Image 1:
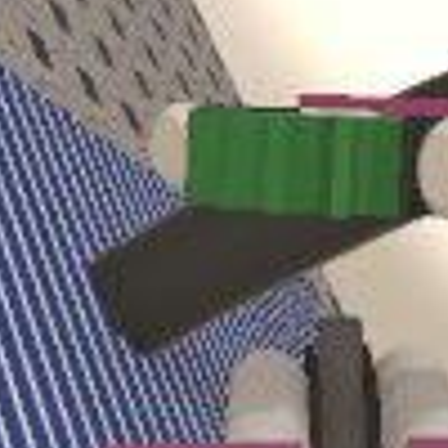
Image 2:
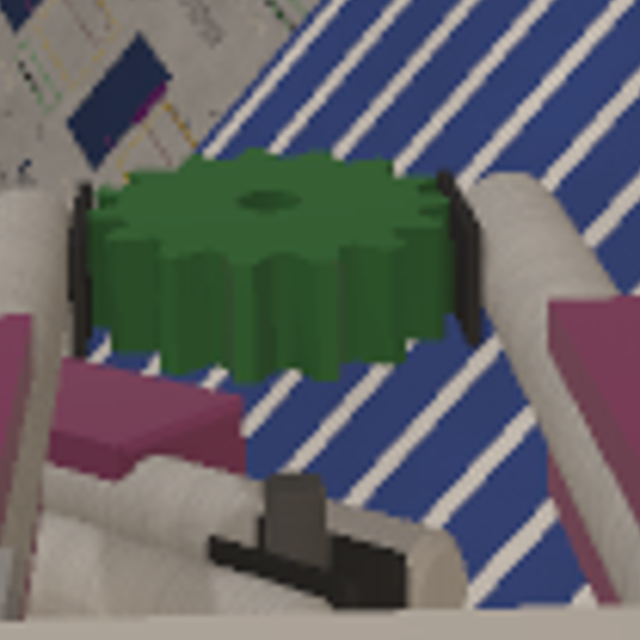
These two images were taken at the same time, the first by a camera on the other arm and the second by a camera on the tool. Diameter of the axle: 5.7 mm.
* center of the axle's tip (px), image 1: [339, 321]
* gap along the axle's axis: 15.2 mm
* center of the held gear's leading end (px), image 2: [271, 309]
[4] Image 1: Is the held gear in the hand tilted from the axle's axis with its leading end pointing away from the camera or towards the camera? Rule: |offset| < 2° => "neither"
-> towards
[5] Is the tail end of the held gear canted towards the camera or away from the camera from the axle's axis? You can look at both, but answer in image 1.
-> away
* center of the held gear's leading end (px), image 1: [324, 203]
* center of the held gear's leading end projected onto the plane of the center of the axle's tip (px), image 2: [283, 472]
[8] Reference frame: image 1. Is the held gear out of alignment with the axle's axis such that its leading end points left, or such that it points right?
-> left
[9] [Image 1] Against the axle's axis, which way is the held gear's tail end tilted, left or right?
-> right
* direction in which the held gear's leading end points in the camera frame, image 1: [-0.04, 1.00, 0.06]
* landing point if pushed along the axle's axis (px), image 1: [327, 328]
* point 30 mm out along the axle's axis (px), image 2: [269, 153]
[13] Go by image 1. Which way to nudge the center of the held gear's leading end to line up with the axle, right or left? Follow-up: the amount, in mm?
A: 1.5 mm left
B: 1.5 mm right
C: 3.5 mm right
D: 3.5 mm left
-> B
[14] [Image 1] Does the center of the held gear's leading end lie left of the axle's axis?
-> yes
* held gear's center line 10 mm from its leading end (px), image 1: [328, 118]
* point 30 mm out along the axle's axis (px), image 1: [334, 75]
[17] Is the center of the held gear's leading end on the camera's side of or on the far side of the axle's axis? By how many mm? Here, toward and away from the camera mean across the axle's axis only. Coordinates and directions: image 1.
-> camera's side, 2.5 mm
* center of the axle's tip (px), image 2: [293, 482]
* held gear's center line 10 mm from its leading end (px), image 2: [268, 205]
